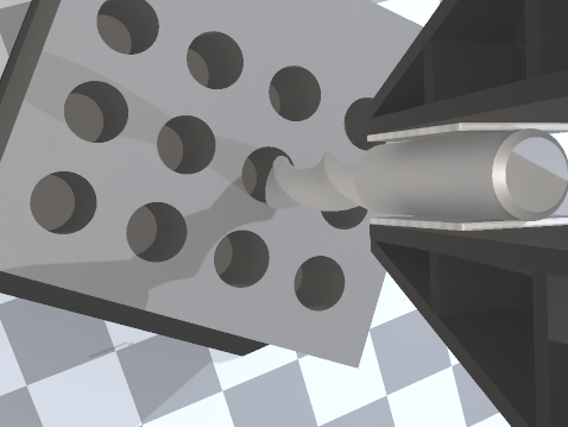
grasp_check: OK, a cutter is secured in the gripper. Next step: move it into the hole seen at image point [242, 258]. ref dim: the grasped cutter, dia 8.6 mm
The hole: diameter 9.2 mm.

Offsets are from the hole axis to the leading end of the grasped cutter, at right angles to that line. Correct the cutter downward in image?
Yes

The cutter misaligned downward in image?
No

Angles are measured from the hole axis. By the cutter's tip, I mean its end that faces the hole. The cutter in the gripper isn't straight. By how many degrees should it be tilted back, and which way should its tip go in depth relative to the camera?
3°, tip toward the camera

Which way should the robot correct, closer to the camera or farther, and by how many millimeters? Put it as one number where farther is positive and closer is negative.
-5 mm
